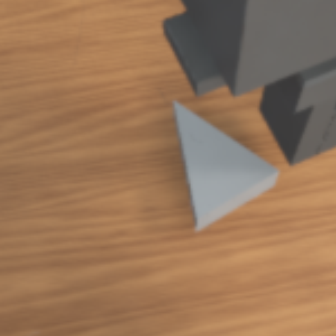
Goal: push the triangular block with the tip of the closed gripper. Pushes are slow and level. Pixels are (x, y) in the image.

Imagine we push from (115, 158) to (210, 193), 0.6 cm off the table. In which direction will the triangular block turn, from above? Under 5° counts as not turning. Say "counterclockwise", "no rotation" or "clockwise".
counterclockwise
